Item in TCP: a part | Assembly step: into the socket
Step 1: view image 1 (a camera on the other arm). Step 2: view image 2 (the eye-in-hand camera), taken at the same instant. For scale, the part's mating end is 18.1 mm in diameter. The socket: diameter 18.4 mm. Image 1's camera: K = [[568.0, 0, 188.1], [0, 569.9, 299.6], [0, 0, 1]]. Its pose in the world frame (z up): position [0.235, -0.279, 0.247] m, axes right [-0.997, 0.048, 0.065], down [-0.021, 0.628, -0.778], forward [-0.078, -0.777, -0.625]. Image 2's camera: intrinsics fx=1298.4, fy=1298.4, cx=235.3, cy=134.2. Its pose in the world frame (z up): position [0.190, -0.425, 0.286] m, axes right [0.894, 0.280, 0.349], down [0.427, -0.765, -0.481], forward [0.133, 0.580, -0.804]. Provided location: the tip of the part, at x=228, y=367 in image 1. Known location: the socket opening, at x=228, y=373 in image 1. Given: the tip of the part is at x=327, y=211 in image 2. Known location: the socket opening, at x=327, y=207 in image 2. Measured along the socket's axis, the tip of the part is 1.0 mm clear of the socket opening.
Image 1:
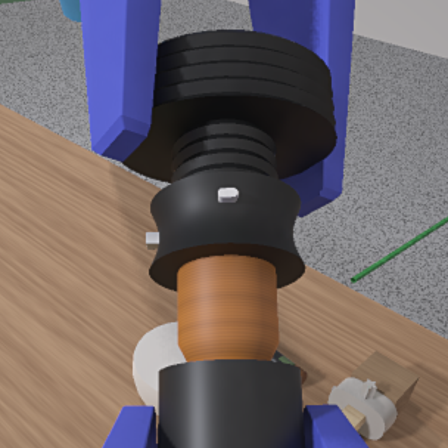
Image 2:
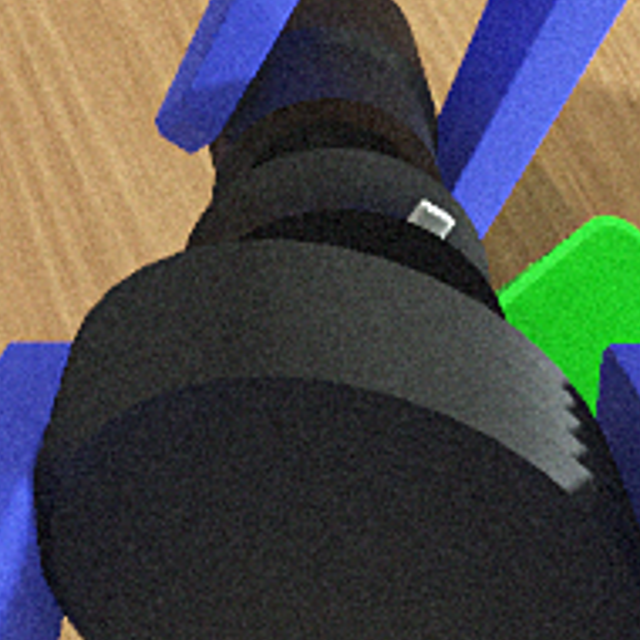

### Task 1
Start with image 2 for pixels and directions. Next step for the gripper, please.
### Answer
It's lined up and straight, so push it straight in.
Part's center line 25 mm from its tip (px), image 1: x=225, y=235
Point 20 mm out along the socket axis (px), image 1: x=226, y=265
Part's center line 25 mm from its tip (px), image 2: x=336, y=332
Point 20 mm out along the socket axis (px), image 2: x=333, y=299
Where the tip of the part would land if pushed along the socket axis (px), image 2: x=327, y=207
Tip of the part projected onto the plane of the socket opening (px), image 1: x=228, y=373

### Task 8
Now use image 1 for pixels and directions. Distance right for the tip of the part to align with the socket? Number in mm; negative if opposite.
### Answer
0.0
